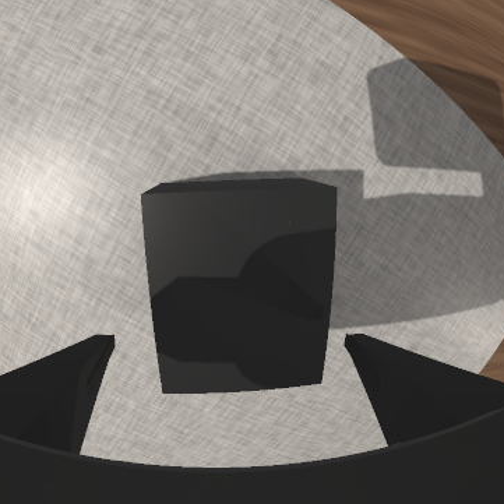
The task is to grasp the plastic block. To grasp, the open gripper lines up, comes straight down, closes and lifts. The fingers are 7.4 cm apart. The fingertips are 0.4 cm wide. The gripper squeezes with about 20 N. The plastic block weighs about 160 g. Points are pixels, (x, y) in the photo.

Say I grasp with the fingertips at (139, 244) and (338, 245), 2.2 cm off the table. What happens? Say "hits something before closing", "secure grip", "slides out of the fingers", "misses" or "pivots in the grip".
secure grip
